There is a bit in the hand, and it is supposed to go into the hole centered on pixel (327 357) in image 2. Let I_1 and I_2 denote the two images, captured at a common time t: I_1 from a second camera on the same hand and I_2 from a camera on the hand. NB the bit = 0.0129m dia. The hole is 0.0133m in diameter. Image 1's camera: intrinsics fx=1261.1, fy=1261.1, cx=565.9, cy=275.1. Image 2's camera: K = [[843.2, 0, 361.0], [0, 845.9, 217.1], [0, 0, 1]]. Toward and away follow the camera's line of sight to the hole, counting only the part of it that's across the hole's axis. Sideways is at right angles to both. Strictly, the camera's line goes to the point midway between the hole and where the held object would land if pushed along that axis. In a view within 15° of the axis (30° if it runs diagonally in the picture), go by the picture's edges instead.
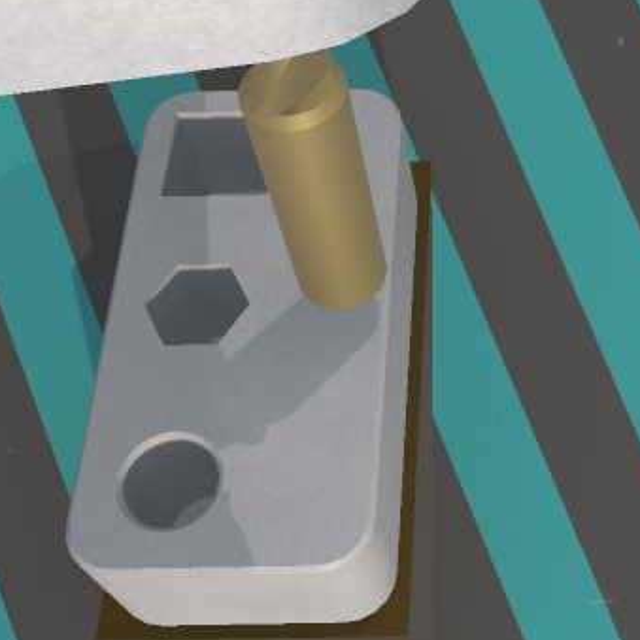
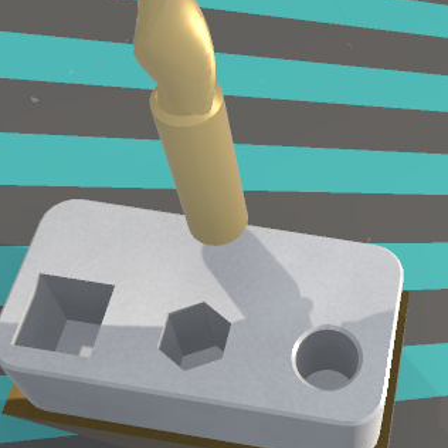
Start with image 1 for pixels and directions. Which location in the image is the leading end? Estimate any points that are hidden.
[343, 276]
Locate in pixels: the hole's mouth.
[169, 480]
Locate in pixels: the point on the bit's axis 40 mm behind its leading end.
[293, 93]
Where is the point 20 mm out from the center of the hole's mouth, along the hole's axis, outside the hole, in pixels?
[125, 421]
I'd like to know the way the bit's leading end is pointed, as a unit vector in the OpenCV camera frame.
[0.00, 0.55, 0.84]
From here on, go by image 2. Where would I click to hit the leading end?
[218, 223]
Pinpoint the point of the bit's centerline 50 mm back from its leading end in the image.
[176, 61]
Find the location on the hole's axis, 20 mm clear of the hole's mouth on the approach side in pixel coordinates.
[327, 315]
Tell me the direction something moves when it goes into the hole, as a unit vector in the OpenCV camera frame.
[-0.04, 0.53, 0.85]
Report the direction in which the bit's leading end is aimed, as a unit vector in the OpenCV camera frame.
[0.00, 0.55, 0.84]
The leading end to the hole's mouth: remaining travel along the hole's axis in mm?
7.5 mm
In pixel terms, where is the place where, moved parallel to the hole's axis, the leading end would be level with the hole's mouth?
[222, 241]
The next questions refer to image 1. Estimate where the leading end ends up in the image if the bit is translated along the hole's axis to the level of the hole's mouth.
[351, 302]
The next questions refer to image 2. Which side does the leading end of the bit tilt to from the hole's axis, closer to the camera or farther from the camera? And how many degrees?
closer, 1°
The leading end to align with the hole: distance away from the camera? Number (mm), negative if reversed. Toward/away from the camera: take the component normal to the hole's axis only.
-30.8
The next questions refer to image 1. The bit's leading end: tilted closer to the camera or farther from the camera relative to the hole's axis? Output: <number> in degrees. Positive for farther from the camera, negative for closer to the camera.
-2
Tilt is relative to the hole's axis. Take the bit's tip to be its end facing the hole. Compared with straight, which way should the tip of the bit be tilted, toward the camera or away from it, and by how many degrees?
Away from the camera, 2°
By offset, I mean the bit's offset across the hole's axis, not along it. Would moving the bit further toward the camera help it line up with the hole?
Yes
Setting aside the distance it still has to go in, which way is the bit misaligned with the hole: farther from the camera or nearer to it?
Farther
